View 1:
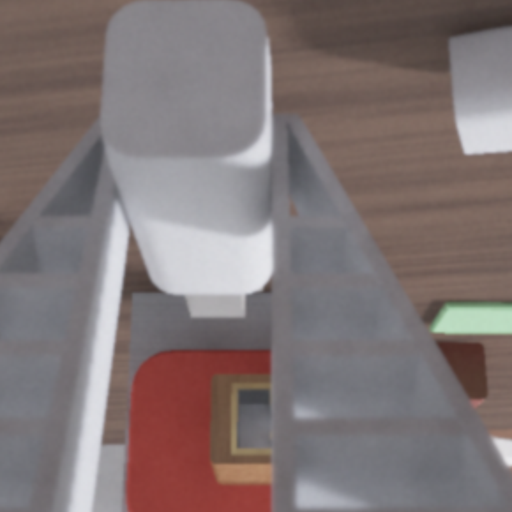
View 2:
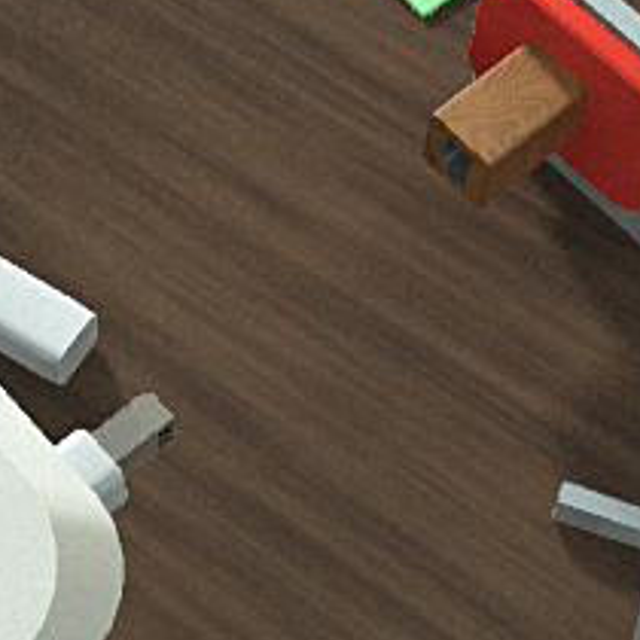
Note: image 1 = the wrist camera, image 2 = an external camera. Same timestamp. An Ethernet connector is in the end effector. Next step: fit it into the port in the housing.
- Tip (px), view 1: (218, 273)
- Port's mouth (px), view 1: (254, 418)
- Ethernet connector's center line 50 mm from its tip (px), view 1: (185, 80)
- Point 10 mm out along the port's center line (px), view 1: (253, 408)
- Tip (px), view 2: (163, 416)
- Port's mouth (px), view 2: (456, 162)
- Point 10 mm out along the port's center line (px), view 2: (421, 189)
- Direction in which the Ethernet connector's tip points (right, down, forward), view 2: [0.75, -0.56, 0.35]
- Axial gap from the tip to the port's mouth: 81.8 mm
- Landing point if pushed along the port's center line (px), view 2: (466, 180)
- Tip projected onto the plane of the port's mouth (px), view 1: (236, 405)

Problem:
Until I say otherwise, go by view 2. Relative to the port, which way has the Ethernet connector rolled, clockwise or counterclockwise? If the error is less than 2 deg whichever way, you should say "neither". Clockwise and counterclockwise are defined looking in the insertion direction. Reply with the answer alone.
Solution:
neither

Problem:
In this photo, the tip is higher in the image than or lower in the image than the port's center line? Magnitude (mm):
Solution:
Lower, 4.2 mm

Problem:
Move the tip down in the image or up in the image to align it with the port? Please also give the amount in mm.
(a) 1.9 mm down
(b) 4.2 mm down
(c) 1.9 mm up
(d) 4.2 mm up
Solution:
d

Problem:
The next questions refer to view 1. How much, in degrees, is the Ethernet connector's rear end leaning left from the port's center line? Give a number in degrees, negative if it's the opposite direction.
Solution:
1
